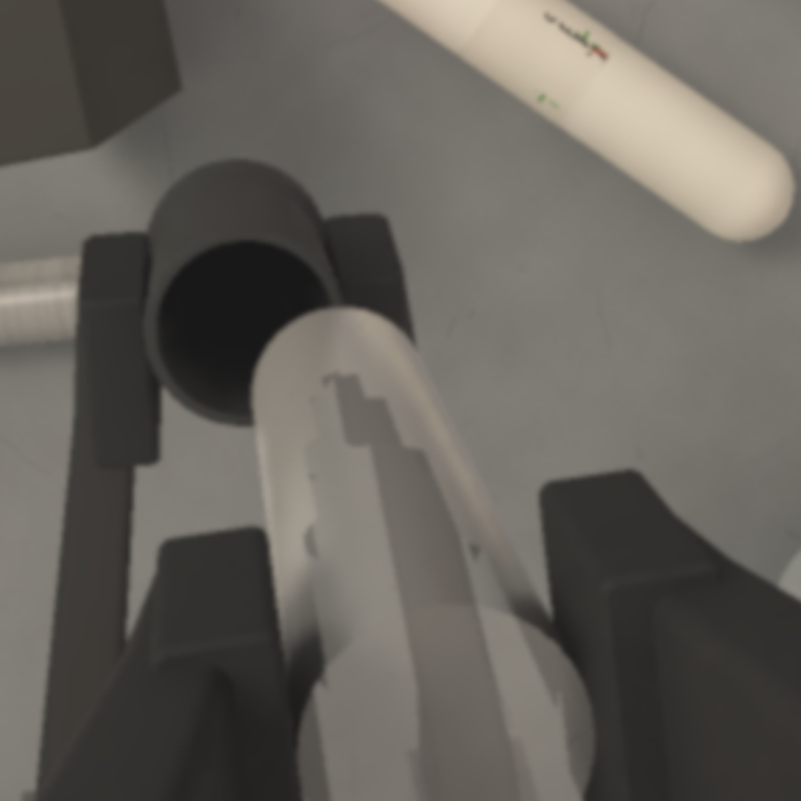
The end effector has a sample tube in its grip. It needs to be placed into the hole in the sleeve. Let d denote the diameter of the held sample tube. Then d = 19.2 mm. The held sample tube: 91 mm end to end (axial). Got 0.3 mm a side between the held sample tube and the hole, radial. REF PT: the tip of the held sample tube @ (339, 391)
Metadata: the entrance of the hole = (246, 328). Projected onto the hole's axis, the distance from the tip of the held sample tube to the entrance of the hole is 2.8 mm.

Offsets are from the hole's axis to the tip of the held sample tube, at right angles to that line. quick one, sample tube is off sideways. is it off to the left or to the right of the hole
to the right

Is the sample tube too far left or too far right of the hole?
right

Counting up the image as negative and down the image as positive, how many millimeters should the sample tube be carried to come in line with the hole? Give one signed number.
-6.7 mm

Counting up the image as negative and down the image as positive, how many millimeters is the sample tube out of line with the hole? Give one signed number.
+6.7 mm

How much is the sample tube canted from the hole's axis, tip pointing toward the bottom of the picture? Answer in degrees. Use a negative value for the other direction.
-1

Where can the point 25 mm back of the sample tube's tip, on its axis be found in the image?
(358, 455)

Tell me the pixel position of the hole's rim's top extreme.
(245, 240)

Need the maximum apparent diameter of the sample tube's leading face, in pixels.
157

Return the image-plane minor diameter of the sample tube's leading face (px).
151

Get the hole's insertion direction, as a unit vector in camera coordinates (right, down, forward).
[-0.12, -0.11, 0.99]

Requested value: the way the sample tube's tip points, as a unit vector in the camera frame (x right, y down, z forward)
[-0.12, -0.13, 0.98]

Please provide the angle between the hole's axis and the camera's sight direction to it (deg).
11

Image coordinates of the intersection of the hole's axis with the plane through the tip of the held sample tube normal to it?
(246, 333)

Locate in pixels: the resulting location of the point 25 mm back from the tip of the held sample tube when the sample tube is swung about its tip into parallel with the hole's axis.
(357, 449)

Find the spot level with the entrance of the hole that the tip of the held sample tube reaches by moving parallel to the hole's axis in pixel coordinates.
(337, 385)
